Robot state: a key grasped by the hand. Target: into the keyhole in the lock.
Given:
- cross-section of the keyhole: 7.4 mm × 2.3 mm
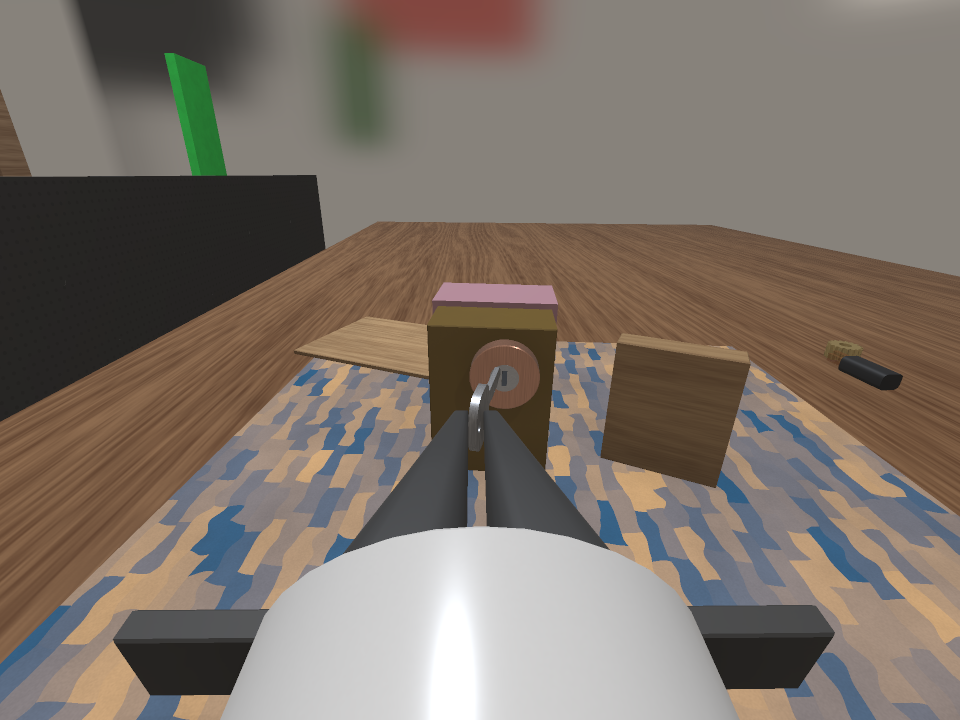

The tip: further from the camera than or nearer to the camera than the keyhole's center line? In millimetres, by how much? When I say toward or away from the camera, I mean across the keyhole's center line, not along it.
nearer, 4 mm

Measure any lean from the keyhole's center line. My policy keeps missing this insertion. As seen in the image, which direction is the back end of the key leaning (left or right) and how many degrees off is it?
Left, 8 degrees
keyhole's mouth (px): [504, 378]
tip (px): [498, 371]
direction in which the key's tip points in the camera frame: [0.21, -0.38, 0.90]
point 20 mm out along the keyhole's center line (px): [503, 399]
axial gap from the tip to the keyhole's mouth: 2 mm
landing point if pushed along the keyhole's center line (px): [498, 369]
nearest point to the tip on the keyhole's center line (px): [504, 380]
